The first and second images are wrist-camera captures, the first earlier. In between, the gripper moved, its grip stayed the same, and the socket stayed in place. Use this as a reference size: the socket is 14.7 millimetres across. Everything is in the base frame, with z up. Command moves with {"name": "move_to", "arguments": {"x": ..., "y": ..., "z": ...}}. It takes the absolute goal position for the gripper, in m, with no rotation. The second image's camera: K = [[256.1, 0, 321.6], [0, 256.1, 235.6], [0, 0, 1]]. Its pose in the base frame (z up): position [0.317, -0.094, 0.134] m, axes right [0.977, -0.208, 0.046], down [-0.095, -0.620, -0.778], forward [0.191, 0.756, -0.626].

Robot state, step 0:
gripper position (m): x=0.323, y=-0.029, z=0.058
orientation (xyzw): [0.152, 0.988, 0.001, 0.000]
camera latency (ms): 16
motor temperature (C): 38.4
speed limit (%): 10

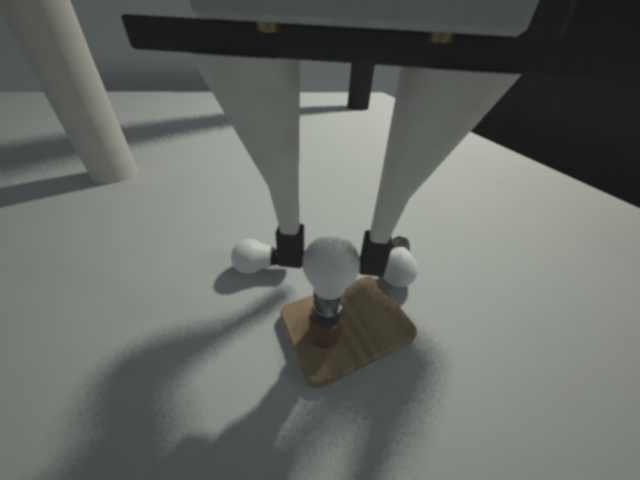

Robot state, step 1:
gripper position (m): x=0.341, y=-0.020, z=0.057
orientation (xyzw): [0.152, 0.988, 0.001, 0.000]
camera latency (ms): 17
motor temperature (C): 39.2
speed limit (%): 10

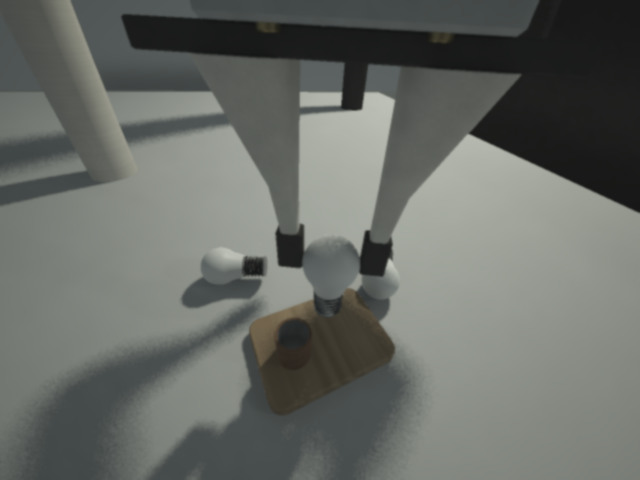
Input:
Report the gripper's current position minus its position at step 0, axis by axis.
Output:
x=0.018, y=0.009, z=-0.001
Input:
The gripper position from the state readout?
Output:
x=0.341, y=-0.020, z=0.057
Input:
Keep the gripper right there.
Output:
{"name": "move_to", "arguments": {"x": 0.341, "y": -0.020, "z": 0.057}}
